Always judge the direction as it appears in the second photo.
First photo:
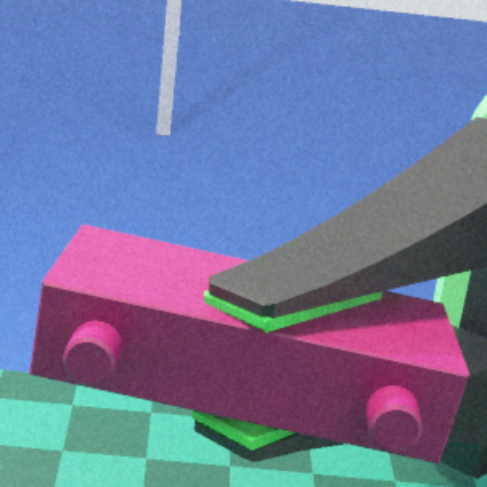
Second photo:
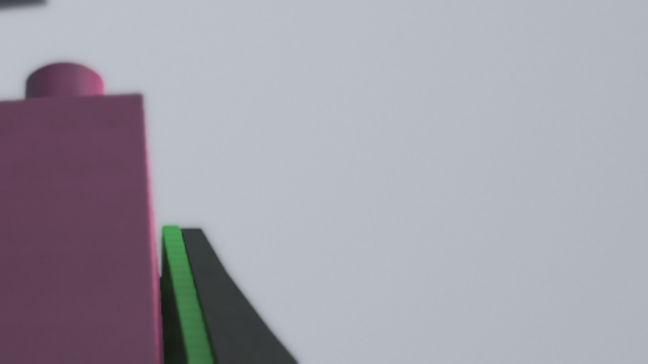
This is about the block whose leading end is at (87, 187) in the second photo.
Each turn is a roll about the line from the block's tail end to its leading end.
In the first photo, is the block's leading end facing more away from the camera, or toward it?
toward

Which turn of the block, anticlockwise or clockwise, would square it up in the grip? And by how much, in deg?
5.8° clockwise
